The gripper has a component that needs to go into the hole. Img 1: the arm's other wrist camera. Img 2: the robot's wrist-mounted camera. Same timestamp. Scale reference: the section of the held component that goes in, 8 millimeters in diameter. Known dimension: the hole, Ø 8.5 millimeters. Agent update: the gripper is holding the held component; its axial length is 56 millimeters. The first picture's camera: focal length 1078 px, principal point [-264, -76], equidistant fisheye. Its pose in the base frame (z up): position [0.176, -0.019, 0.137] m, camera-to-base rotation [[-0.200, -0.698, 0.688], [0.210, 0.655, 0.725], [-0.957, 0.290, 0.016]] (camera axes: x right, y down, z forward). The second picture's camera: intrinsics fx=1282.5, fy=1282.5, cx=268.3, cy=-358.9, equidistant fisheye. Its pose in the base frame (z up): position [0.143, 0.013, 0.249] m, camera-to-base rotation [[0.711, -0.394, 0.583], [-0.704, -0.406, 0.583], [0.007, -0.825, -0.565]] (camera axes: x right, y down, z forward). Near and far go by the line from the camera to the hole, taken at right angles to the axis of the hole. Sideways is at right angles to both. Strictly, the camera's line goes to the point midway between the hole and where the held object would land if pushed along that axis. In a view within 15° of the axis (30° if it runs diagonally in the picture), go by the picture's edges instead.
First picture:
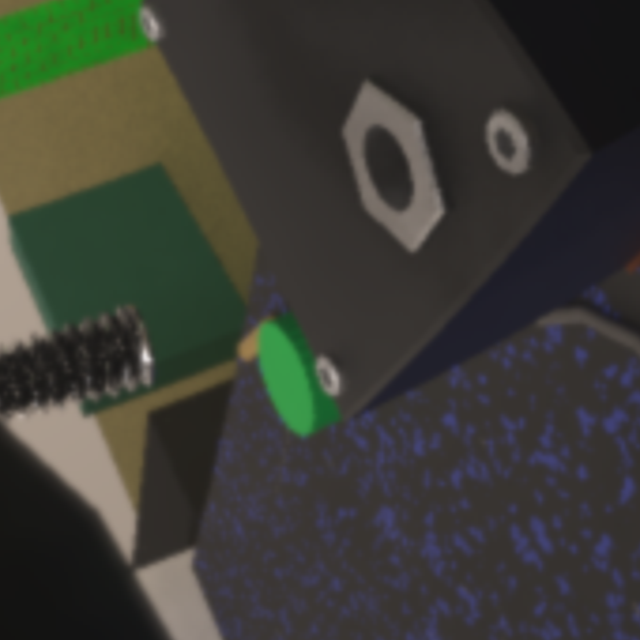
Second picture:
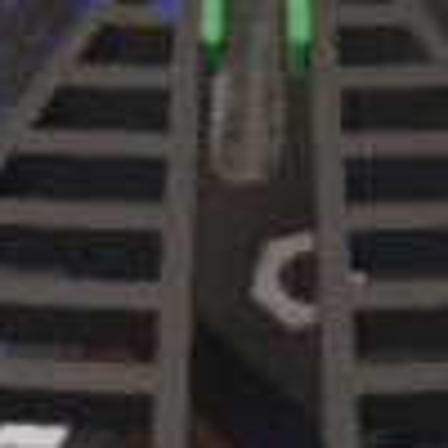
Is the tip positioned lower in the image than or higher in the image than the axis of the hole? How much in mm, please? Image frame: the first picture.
lower, 6 mm
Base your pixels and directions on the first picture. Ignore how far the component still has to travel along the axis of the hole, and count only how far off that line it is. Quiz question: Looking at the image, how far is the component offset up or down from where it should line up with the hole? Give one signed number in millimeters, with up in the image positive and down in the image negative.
-6 mm
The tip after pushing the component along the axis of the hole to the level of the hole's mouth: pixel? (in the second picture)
[246, 257]
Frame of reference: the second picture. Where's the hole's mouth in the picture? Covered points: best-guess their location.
[309, 277]
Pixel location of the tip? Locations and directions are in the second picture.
[245, 160]
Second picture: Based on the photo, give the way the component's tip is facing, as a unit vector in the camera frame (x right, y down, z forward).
[-0.04, 0.86, 0.50]
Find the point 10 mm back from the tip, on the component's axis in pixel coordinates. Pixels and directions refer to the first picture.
[36, 374]
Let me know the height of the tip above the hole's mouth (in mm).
26 mm
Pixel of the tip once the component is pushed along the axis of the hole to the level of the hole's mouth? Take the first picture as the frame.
[381, 242]
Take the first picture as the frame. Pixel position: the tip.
[143, 343]
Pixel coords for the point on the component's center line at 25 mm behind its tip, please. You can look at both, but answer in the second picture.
[251, 24]
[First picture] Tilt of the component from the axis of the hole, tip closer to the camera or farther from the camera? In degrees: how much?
closer, 3 deg
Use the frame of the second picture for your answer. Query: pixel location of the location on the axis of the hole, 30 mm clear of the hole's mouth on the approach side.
[318, 163]
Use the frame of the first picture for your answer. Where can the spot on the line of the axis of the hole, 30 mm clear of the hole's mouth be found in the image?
[90, 290]
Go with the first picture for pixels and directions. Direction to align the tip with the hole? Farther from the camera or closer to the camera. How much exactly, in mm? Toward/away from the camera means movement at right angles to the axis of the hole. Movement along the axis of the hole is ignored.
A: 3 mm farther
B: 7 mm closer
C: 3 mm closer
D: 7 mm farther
B
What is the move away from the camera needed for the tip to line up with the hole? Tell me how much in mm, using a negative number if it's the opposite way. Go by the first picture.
-7
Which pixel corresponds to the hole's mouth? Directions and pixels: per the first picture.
[387, 168]
